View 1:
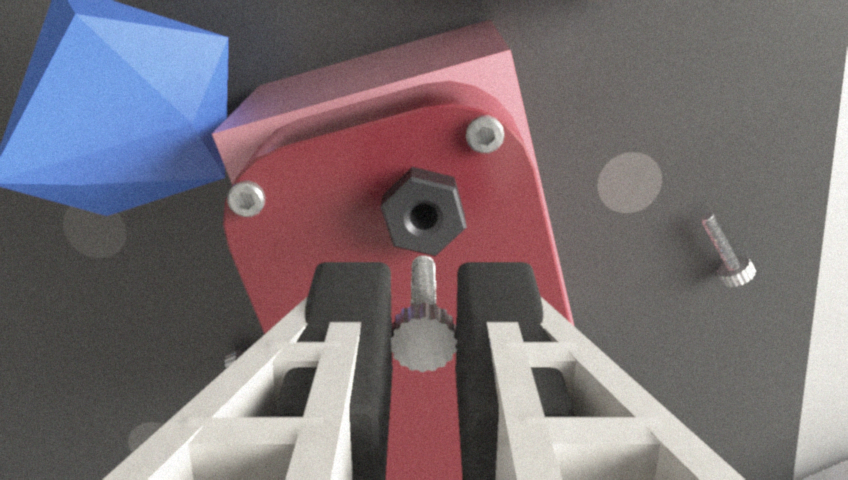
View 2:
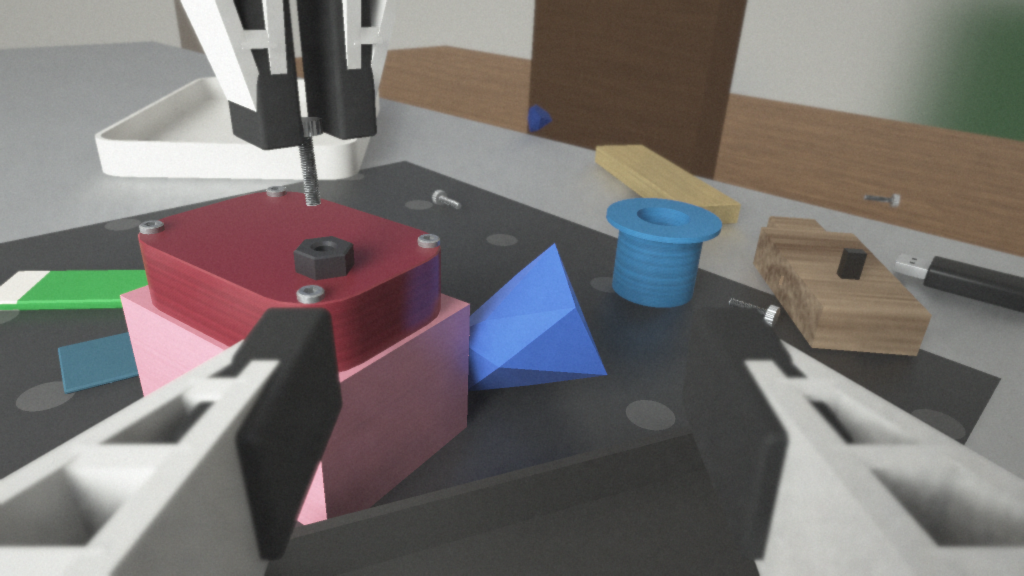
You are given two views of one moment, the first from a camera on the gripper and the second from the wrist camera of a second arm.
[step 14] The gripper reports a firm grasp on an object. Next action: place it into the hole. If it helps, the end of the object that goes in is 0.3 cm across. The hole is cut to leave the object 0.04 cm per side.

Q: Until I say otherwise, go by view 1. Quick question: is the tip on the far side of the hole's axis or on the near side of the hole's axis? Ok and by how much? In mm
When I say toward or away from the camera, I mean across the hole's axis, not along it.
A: far side, 3 mm
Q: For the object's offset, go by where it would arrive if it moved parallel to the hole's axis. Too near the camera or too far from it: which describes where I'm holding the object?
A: Too far from it.
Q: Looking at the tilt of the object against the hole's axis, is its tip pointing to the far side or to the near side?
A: near side
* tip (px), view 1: (423, 265)
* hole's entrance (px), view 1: (423, 218)
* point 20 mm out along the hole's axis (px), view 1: (423, 286)
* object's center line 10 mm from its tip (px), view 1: (423, 310)
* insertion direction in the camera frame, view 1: [0.00, -0.39, 0.92]
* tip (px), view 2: (313, 204)
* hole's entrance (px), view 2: (323, 246)
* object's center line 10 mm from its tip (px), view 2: (306, 153)
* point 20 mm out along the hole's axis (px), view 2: (315, 147)
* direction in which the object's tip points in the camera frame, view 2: [0.02, 0.93, 0.38]
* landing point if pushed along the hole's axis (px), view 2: (316, 240)
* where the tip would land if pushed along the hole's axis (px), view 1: (423, 240)
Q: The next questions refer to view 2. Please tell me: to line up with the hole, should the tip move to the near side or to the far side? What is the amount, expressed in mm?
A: near side, 3 mm
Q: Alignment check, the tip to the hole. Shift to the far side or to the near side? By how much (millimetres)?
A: near side, 3 mm
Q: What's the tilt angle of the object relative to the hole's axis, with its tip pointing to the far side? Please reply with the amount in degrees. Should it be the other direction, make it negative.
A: -5
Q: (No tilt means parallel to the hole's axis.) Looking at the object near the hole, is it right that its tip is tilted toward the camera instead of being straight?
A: Yes
